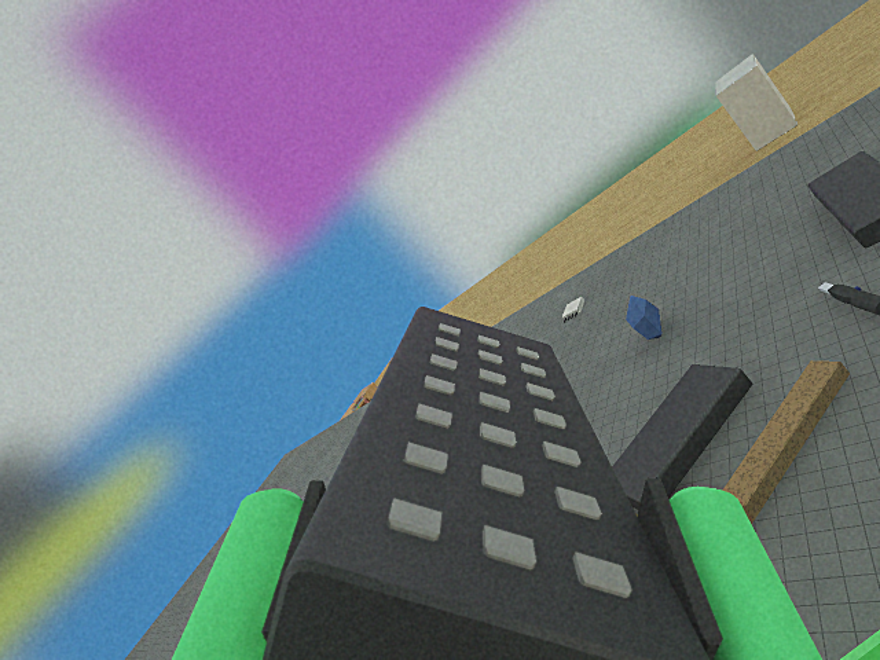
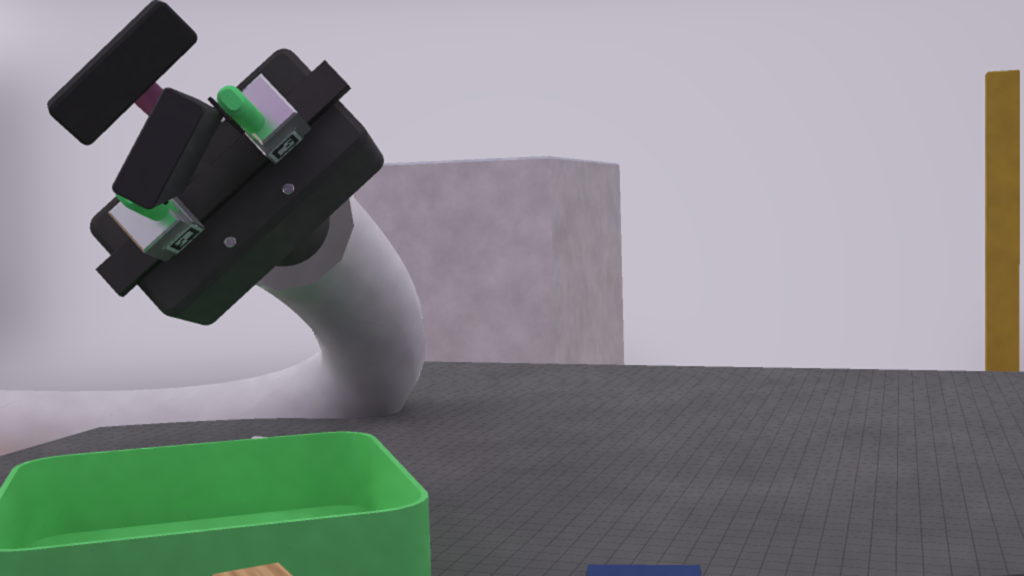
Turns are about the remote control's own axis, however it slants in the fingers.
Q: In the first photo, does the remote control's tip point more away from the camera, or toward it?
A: Away
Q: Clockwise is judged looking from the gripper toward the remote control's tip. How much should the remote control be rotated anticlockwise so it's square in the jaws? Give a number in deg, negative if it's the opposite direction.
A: 19.0
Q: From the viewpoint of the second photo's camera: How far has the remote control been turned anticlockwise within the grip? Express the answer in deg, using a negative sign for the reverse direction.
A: 19.0
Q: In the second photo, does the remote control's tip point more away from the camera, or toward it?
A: Toward
